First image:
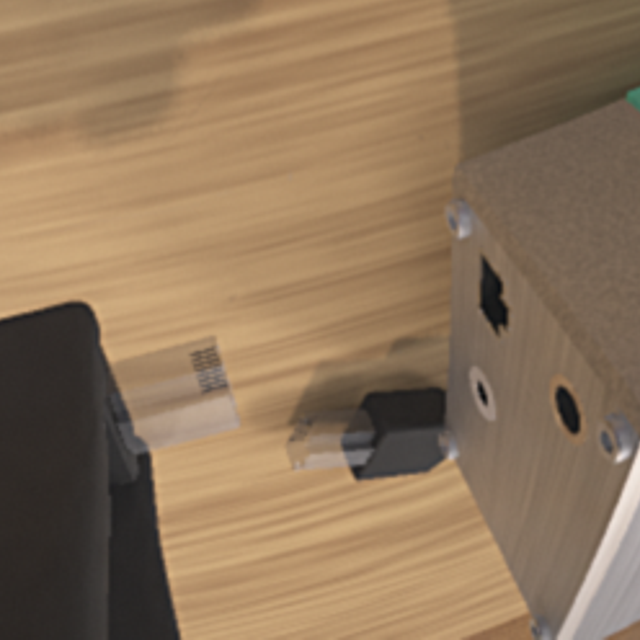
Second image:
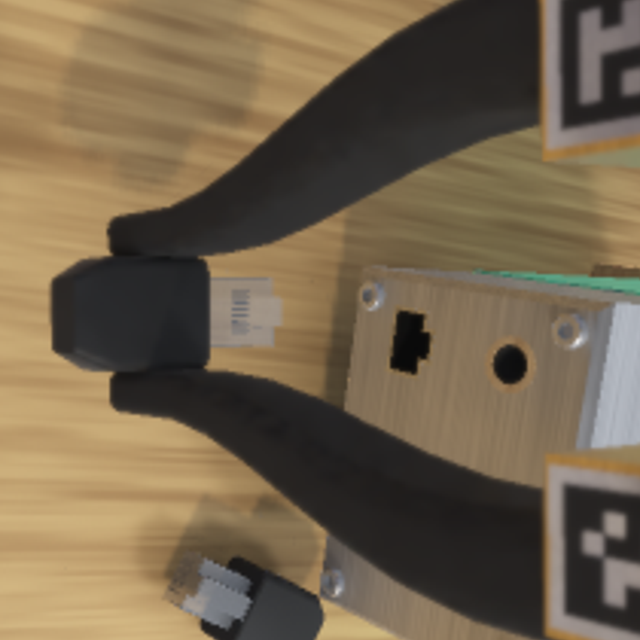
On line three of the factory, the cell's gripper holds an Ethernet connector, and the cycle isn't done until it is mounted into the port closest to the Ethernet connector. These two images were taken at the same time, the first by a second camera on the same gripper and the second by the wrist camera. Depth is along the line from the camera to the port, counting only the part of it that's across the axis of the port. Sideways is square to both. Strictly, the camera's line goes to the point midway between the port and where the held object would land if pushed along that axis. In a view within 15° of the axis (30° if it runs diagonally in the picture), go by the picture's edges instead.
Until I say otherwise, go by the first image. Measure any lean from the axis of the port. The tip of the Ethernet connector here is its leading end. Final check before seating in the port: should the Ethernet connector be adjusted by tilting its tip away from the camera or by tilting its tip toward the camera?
It should be adjusted by tilting its tip 3° away from the camera.
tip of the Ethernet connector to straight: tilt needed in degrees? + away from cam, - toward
+3°
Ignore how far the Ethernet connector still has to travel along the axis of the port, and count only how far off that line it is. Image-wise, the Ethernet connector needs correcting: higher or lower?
Lower
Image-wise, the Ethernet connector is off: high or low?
High
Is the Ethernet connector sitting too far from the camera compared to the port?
No
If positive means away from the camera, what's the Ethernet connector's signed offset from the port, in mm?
-6.5 mm
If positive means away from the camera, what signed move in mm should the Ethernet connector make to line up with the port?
+6.5 mm
